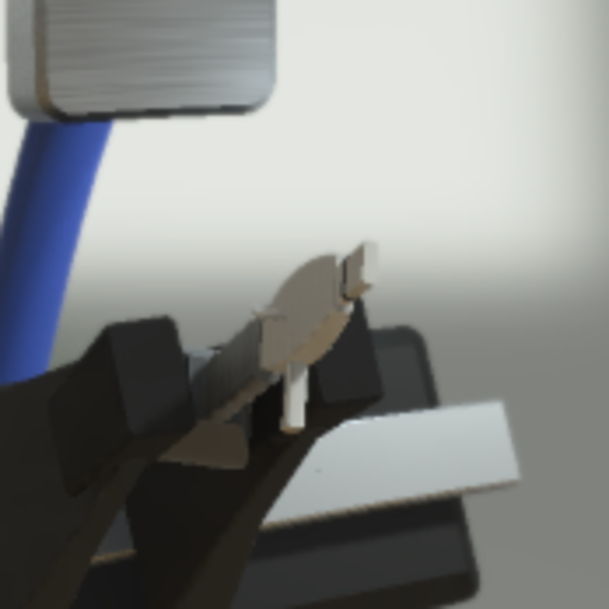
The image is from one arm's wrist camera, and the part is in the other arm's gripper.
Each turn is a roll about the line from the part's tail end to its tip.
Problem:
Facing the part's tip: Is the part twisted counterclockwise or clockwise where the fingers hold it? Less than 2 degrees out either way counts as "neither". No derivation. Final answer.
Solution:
clockwise
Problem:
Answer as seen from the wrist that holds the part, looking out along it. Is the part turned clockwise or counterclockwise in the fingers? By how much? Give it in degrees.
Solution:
counterclockwise, 17 degrees
